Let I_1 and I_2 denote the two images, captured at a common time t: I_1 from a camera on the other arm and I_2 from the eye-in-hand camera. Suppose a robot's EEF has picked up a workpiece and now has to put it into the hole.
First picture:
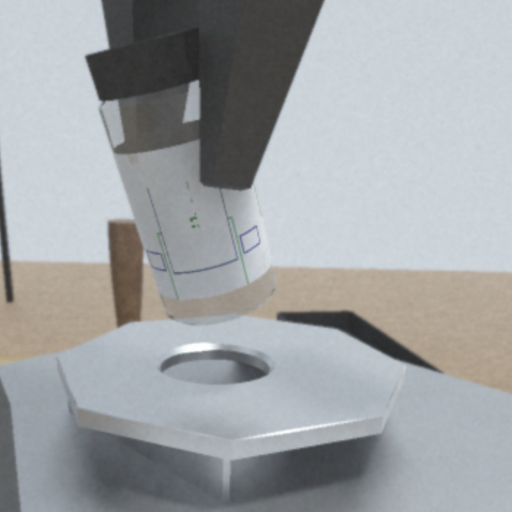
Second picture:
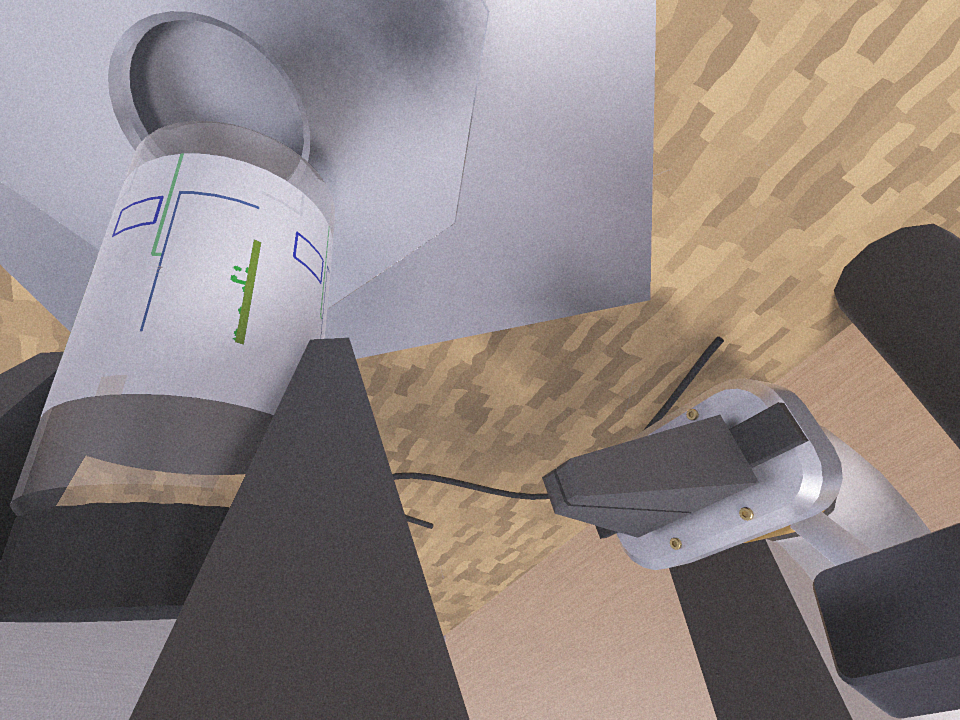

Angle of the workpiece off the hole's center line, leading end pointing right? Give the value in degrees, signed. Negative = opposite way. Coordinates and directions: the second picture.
-1
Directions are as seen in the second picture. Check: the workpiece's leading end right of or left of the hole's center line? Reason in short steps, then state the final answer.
Leading end at (241, 195), hole at (214, 122)
Gap along the axis ≈ 28.5 mm
Pushed straight in, it lands at (272, 144)
Its miss has a component of 51.2 px right
Scale that way ≈ 3.95 px/mm
Offset = 51.2 / 3.95 = 13.0 mm
Answer: Right
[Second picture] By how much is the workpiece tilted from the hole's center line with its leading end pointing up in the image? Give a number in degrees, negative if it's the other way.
+18
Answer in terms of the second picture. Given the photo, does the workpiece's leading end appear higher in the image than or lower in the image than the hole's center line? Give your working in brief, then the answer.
Leading end at (241, 195), hole at (214, 122)
Gap along the axis ≈ 28.5 mm
Pushed straight in, it lands at (272, 144)
Its miss has a component of 23.6 px down in the image
Scale that way ≈ 4.2 px/mm
Offset = 23.6 / 4.2 = 5.6 mm
Answer: Lower
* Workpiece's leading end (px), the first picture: (221, 300)
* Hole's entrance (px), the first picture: (215, 362)
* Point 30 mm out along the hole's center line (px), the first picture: (216, 287)
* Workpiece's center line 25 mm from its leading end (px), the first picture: (203, 233)
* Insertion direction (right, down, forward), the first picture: [-0.04, 0.94, 0.34]
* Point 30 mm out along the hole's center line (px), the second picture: (168, 174)
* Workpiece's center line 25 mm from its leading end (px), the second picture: (222, 287)
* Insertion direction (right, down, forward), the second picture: [-0.04, -0.70, 0.71]
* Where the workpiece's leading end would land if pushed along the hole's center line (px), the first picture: (219, 375)
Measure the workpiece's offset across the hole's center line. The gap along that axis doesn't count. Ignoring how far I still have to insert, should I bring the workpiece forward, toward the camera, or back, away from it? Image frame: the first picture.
I should bring it back.
